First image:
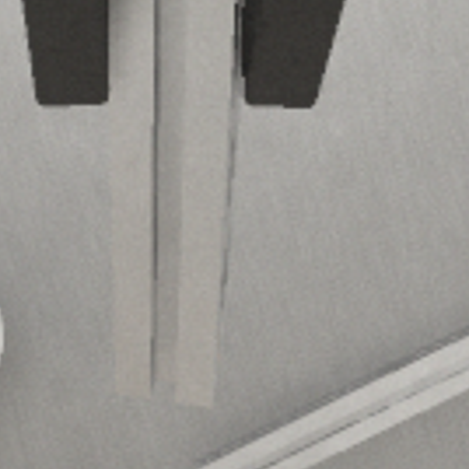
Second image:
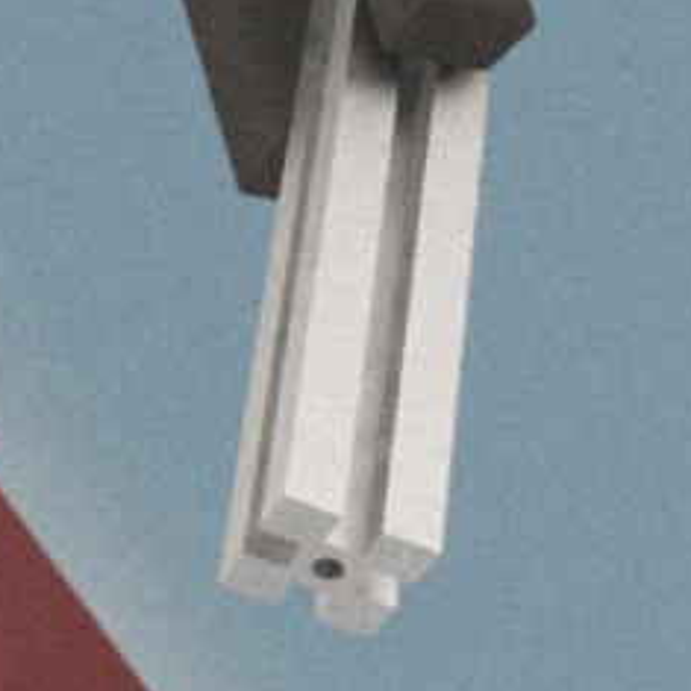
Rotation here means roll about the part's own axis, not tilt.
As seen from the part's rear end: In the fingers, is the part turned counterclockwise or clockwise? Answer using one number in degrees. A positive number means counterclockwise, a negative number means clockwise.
-11
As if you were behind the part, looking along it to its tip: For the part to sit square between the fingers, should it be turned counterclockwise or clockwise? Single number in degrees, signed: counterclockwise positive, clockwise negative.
11
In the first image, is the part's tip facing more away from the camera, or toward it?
away
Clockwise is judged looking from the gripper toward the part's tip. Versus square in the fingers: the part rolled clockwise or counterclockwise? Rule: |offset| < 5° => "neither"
clockwise
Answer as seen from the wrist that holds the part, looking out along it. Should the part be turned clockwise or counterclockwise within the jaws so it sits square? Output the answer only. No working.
counterclockwise
